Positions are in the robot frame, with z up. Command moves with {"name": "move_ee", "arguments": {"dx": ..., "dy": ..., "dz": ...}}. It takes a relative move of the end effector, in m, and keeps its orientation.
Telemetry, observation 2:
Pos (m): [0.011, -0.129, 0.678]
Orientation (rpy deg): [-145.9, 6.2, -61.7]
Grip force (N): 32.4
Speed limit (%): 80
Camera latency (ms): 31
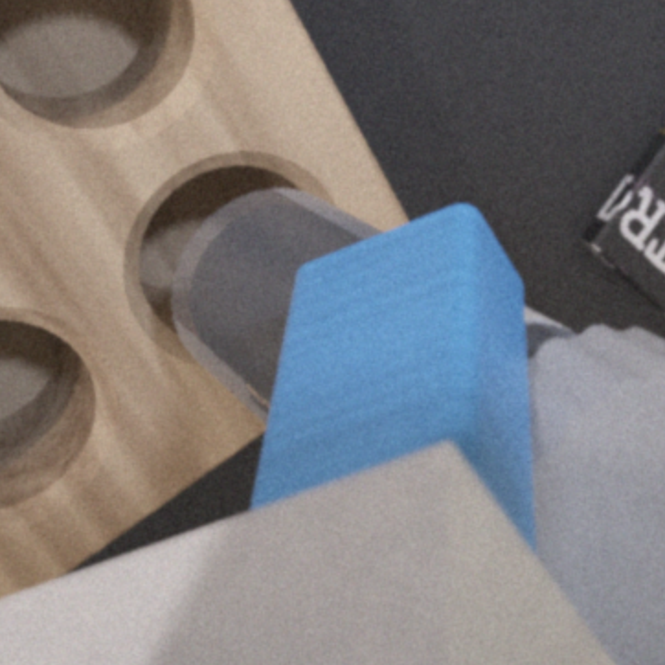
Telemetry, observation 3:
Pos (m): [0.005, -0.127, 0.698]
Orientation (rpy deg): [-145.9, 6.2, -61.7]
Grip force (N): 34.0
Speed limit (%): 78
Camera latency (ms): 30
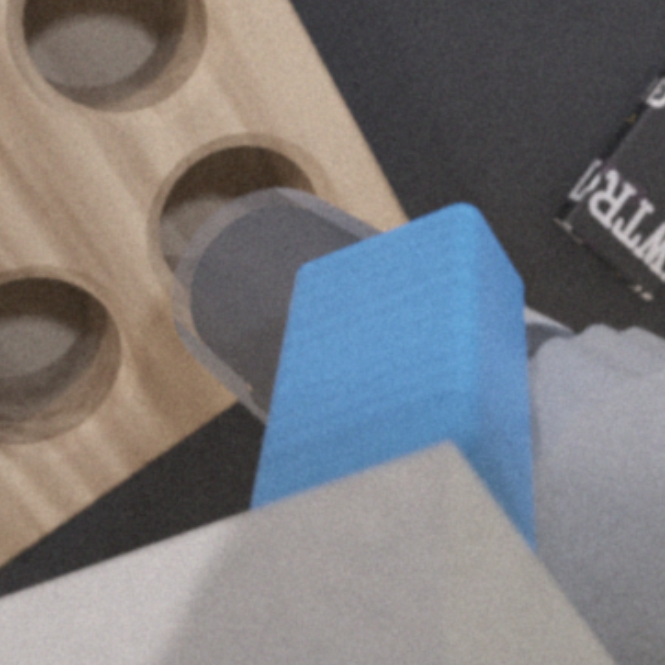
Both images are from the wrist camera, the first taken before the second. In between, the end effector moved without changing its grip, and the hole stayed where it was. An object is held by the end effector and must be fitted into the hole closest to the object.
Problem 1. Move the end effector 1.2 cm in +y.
{"name": "move_ee", "arguments": {"dx": 0.000, "dy": 0.012, "dz": 0.000}}
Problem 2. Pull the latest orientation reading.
[-145.9, 6.2, -61.7]
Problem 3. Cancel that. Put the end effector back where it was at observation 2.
{"name": "move_ee", "arguments": {"dx": 0.006, "dy": -0.002, "dz": -0.020}}
